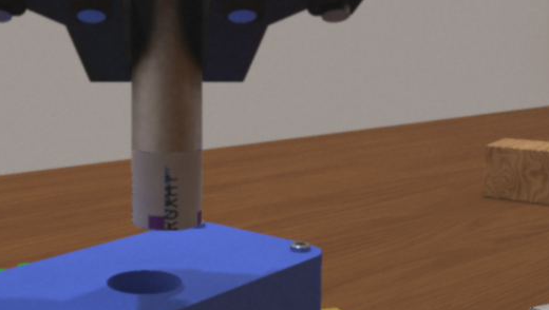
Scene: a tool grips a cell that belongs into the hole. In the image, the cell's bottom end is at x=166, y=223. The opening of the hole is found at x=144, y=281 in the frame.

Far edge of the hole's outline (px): x=144, y=270
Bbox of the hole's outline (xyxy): [106, 270, 182, 294]
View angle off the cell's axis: 75.9°
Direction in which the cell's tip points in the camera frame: [0.00, 1.00, 0.07]
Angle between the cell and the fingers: 64.1°
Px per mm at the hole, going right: 4.9
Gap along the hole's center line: 11.8 mm
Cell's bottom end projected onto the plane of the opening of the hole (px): x=166, y=279

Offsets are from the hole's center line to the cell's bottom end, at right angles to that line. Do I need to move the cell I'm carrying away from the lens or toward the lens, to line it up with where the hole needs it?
I need to move it toward the lens.

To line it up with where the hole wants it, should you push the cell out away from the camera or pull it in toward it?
Pull in

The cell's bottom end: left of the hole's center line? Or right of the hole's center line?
Right

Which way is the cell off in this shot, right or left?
It's off to the right.
